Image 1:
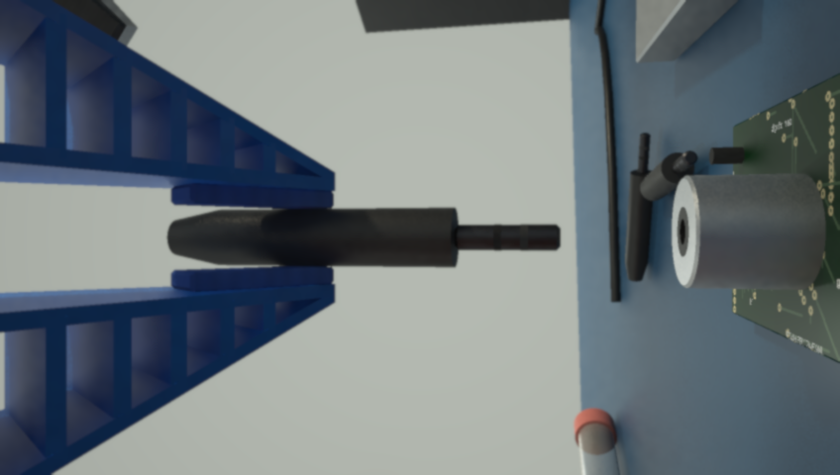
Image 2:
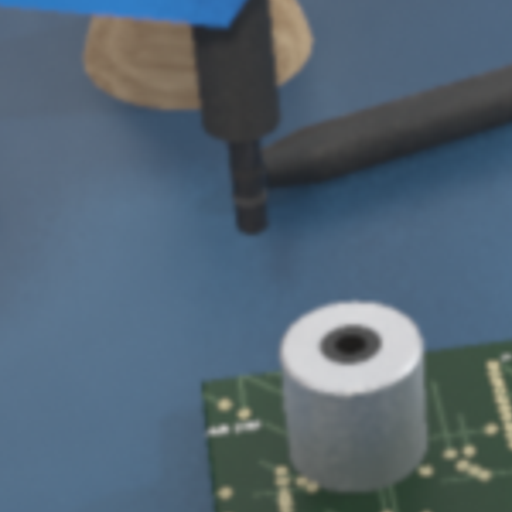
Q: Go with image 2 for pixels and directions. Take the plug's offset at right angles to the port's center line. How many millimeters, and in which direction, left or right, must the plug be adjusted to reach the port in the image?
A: 9.5 mm, right
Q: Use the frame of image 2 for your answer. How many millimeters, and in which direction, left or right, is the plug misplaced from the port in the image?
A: 9.5 mm, left
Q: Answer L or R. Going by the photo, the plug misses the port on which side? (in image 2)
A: L
